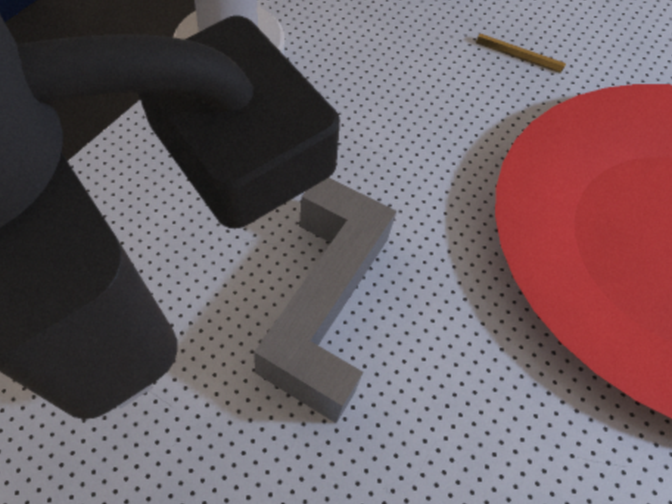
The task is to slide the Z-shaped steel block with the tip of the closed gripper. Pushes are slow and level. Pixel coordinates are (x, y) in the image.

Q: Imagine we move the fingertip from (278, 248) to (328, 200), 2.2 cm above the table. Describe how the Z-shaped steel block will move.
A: It slides, and turns clockwise by about 10° (seen from above).
